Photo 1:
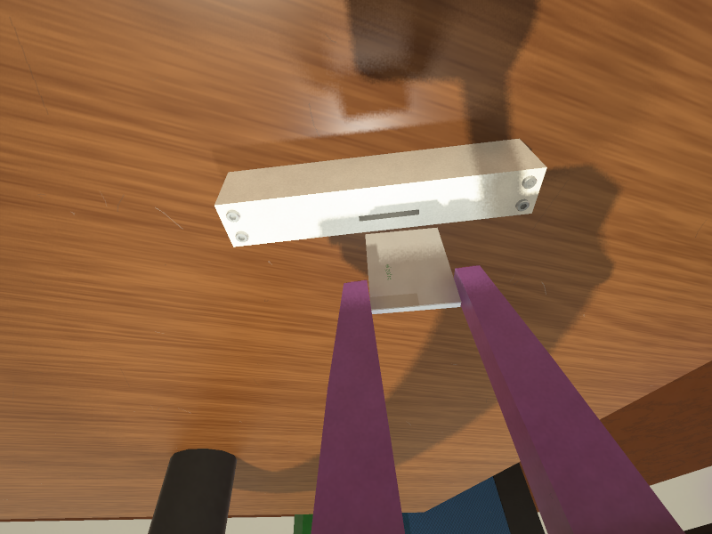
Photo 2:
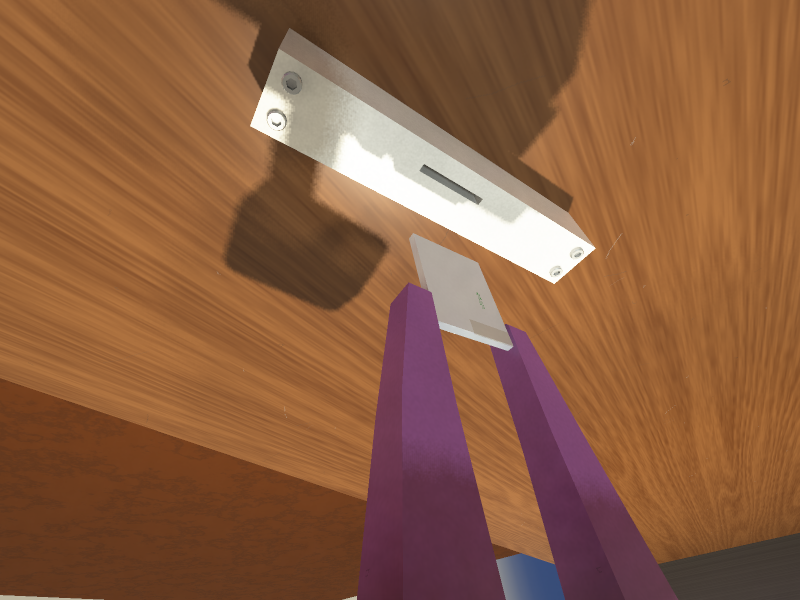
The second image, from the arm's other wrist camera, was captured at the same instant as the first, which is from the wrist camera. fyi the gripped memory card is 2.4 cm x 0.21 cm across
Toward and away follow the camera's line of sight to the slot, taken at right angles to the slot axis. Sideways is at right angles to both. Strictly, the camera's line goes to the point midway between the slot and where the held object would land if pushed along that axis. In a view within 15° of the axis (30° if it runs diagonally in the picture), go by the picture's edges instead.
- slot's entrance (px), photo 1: [389, 215]
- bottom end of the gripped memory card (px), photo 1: [401, 233]
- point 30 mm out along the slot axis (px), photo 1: [400, 267]
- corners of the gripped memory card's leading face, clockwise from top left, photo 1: [365, 233], [437, 227], [436, 232], [365, 238]
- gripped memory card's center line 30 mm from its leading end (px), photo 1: [414, 302]
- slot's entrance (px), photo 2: [452, 185]
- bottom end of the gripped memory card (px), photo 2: [444, 250]
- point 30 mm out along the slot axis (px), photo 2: [475, 241]
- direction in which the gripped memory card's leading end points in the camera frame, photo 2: [-0.14, -0.71, 0.69]
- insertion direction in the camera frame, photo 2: [-0.11, -0.70, 0.71]
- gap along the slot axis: 23.6 mm
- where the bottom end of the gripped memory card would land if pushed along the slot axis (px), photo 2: [431, 207]
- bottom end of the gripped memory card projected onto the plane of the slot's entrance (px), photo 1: [391, 194]
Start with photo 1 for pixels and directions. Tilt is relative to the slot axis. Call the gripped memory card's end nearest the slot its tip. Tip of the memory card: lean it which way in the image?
Left
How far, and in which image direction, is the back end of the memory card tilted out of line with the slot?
2° to the left
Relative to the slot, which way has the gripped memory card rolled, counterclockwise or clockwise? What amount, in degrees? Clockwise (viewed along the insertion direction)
0 degrees
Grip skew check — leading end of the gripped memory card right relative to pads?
yes
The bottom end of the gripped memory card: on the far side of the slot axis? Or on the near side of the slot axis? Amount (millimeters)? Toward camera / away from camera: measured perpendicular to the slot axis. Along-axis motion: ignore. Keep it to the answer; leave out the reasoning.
near side, 9.5 mm
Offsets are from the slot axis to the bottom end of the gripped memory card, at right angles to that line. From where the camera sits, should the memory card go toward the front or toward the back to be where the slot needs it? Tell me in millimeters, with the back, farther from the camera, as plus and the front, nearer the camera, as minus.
+9.5 mm
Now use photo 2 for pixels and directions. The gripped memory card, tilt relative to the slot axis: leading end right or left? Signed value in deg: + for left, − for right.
1
